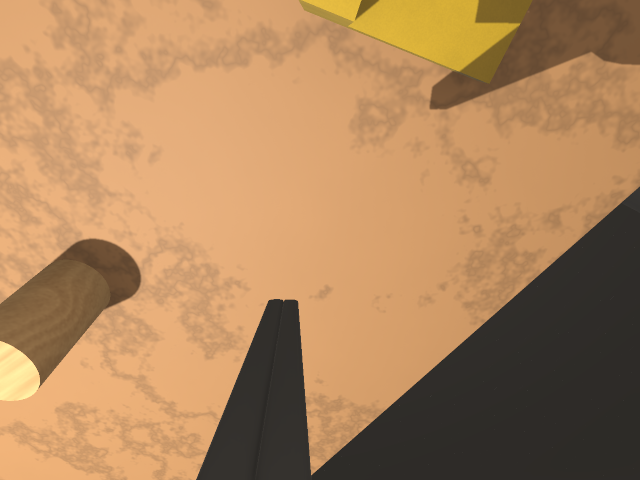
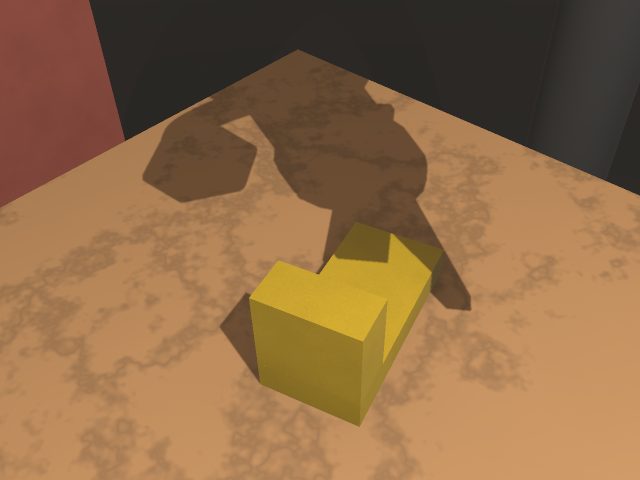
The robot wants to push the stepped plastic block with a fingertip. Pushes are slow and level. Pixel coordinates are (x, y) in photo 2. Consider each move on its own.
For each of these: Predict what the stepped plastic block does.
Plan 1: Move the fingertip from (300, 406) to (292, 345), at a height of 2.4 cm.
It slides, and turns clockwise by about 10° (seen from above).
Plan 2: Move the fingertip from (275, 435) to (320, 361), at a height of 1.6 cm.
It slides along with almost no turn.
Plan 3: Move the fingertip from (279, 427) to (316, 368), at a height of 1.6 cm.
It slides along with almost no turn.
